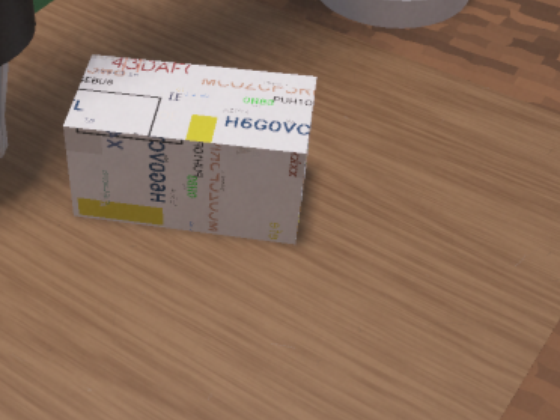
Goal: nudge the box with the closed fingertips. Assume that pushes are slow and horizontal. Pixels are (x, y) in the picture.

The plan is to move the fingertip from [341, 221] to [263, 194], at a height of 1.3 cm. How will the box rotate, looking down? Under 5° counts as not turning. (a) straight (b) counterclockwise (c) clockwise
a
